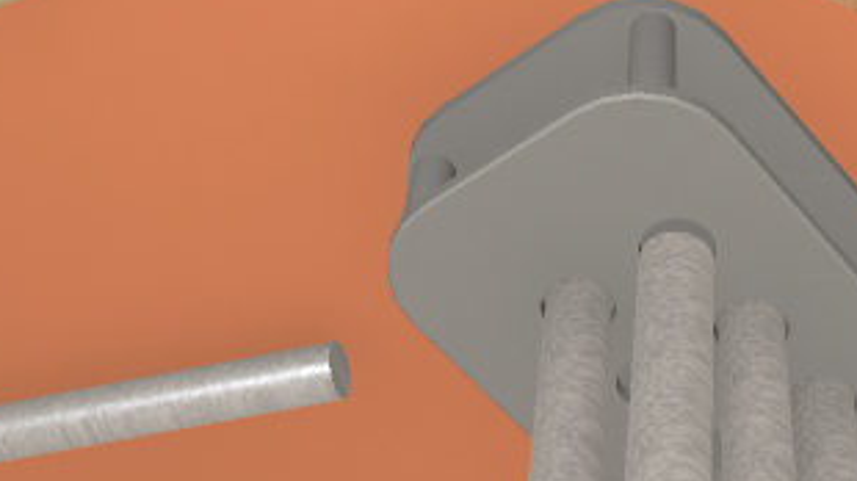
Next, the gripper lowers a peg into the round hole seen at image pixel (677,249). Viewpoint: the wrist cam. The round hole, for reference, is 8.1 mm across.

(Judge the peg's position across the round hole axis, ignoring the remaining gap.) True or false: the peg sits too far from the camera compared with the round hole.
False
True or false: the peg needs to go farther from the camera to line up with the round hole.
True
